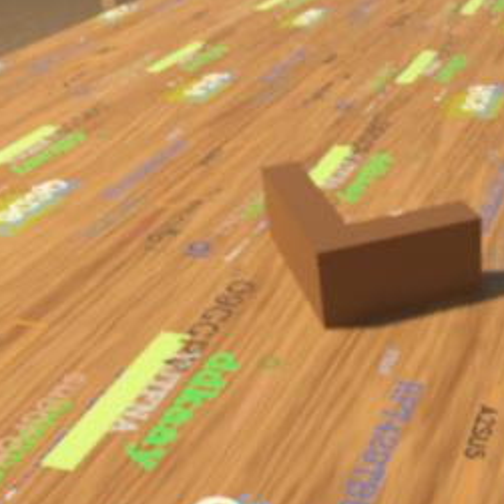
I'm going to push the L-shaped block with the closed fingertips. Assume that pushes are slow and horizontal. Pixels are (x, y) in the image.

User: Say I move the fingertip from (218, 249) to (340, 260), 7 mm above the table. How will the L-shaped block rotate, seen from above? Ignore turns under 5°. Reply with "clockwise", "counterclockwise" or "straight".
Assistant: clockwise
